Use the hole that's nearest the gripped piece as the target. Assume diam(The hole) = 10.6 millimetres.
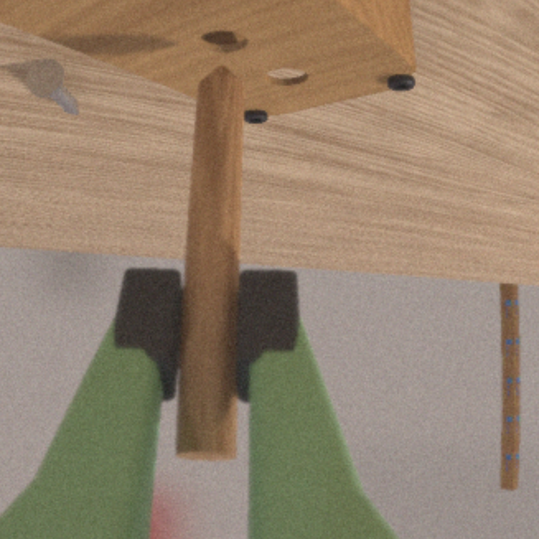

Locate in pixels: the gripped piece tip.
[222, 68]
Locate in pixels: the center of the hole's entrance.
[223, 42]
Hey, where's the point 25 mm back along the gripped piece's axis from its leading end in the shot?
[216, 168]
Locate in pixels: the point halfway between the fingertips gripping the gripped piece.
[211, 291]
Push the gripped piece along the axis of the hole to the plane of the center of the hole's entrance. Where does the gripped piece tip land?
[222, 40]
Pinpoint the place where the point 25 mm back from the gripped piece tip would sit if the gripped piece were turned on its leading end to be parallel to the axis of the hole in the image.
[221, 185]
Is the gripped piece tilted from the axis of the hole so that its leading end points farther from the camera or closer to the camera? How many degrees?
19 degrees farther
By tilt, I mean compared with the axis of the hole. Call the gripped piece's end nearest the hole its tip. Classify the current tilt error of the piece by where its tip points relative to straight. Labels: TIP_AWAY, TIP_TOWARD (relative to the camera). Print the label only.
TIP_AWAY
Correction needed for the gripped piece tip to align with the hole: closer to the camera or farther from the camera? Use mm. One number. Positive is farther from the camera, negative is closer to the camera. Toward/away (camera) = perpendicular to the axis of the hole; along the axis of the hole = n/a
0.7
